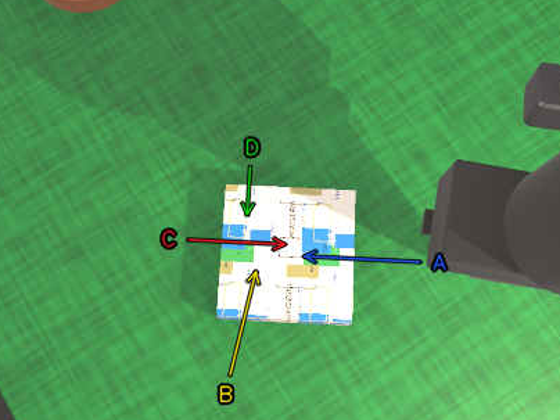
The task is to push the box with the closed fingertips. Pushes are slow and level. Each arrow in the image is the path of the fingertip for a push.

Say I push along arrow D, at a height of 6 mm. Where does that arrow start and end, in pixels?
From [250, 166] to [247, 214]

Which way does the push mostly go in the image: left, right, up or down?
down

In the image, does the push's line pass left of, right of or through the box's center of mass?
Left of it

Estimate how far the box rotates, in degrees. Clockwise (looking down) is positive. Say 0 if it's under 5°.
-14
